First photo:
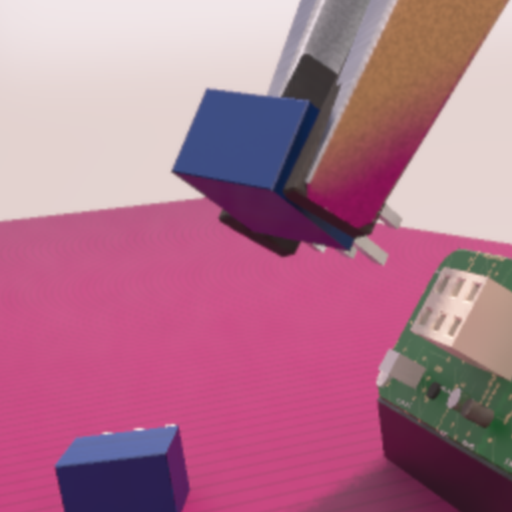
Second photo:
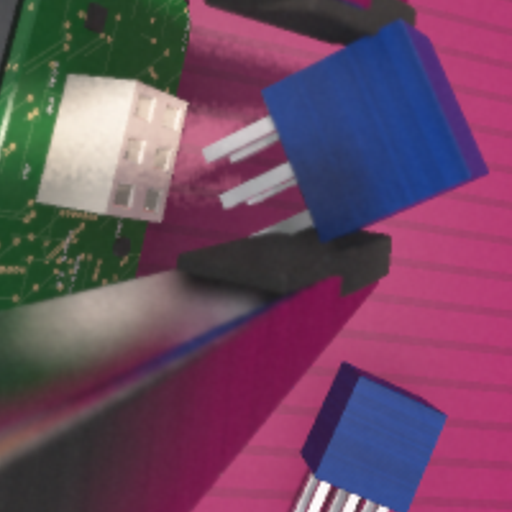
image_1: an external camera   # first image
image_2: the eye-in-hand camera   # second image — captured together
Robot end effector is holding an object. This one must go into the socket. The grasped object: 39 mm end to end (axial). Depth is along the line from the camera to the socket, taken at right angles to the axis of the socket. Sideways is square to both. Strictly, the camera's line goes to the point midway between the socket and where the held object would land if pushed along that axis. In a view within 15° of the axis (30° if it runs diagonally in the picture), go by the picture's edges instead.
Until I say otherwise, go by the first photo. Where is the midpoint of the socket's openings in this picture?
(447, 305)

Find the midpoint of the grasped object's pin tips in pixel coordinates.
(358, 235)

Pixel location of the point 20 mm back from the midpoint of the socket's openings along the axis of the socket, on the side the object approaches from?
(368, 257)

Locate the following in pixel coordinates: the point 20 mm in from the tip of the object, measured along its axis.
(301, 188)

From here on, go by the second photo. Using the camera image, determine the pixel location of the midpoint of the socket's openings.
(149, 154)

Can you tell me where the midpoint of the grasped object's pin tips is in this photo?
(237, 199)

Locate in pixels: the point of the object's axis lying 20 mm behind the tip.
(340, 151)

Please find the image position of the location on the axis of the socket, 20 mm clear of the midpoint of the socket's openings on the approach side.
(243, 168)

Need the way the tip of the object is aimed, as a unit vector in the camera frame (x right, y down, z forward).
[-0.87, 0.41, 0.26]

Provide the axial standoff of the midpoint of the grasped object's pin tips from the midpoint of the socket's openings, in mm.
22

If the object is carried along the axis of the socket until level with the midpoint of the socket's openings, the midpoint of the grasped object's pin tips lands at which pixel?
(130, 182)

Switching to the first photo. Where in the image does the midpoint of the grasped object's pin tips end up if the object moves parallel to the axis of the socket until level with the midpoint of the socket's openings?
(445, 287)

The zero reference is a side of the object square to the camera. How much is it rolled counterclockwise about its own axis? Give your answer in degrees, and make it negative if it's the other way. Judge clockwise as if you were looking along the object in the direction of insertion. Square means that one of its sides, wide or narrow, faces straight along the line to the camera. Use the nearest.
21.4

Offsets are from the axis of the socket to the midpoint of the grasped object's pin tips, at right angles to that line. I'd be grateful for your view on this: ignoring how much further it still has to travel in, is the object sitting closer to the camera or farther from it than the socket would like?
farther

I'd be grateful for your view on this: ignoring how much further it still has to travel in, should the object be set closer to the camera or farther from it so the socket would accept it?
closer

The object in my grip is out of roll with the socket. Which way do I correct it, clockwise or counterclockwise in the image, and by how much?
Clockwise, by 11.0°.

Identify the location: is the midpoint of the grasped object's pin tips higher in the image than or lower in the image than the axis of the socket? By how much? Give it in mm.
3 mm higher

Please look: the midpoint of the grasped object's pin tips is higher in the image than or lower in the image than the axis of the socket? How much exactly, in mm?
3 mm higher

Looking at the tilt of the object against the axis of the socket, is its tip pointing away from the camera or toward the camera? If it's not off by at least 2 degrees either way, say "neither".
away

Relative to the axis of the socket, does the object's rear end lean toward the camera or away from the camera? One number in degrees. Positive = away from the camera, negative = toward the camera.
-30.4

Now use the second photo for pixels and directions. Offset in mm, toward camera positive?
4 mm

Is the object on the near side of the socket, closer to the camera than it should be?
Yes

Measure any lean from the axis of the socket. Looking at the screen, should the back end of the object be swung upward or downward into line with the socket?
downward

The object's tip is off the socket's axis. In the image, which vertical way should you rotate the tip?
Up

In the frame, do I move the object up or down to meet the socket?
up

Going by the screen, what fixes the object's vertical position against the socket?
Bring it higher
